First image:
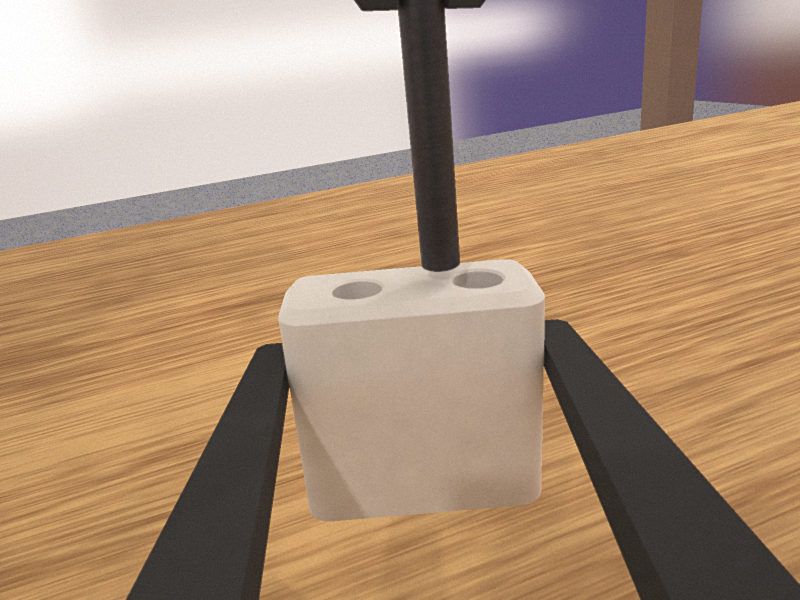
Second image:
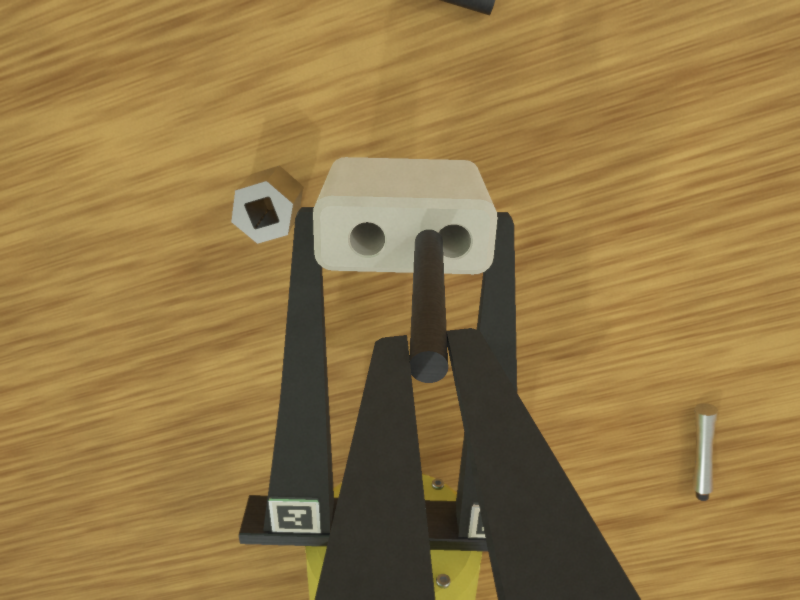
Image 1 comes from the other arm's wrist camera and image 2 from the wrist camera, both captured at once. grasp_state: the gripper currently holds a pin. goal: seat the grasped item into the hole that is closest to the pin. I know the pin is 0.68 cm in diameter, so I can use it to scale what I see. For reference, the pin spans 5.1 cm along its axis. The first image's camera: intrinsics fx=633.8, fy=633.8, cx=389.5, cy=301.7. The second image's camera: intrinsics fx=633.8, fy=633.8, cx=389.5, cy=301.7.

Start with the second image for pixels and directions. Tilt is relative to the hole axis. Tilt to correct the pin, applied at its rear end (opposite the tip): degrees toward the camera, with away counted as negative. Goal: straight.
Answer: 4°
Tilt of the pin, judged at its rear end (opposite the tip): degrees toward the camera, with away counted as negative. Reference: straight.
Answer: -4°
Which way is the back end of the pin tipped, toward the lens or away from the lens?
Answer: Away from the lens
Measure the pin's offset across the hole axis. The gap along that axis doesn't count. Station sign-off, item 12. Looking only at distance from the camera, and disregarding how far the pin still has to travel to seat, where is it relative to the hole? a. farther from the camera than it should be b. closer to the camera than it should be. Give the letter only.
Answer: b
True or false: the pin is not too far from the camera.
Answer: True
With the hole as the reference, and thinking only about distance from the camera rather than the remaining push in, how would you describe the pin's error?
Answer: Closer to the camera than the target
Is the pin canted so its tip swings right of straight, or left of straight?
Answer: Right
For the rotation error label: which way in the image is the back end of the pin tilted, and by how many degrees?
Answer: Left, 3°
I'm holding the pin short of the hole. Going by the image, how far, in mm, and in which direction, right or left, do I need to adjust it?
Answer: 5.9 mm, right
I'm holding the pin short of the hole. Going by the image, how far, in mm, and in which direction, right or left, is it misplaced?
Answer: 5.9 mm, left
